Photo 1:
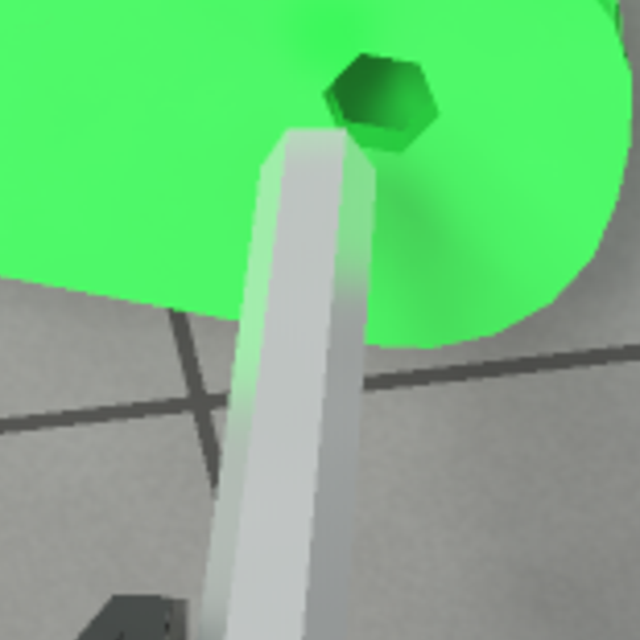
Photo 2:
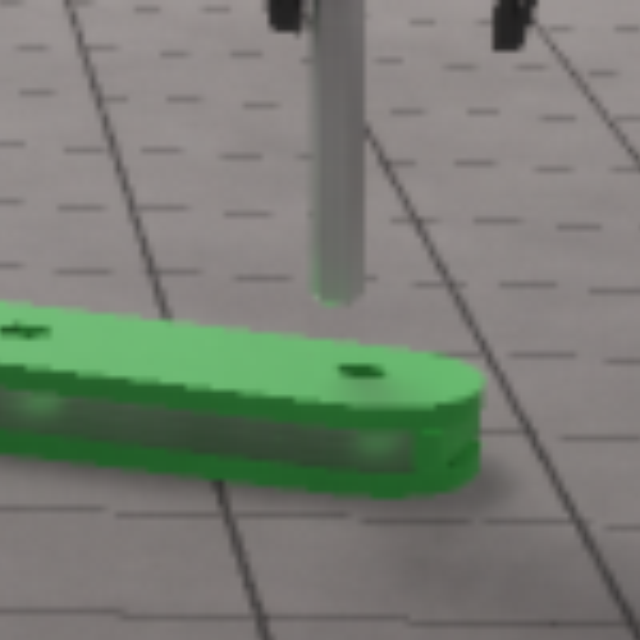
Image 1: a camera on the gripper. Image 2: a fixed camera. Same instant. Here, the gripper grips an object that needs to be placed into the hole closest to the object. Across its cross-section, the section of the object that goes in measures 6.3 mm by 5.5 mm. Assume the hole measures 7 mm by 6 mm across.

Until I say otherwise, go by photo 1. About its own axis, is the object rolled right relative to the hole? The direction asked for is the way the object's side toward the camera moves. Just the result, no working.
no
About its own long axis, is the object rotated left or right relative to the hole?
left
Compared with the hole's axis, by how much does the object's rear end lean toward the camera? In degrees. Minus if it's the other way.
-10
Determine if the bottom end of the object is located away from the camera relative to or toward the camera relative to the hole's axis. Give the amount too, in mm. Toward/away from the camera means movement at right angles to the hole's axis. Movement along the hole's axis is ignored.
toward, 0.2 mm
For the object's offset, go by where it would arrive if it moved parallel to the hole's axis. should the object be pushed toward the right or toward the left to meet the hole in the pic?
toward the right
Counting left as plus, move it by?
-3.2 mm
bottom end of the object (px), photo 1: [318, 164]
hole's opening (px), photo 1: [381, 103]
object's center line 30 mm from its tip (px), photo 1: [275, 597]
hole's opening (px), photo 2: [361, 371]
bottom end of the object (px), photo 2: [336, 296]
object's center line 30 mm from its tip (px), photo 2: [337, 41]
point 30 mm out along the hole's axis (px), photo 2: [371, 107]
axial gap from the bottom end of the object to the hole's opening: 8.4 mm
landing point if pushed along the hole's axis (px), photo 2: [334, 368]
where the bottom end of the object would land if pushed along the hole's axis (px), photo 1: [325, 95]
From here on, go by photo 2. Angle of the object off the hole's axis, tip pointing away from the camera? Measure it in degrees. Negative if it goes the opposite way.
10
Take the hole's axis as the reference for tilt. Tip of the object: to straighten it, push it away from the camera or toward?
Toward
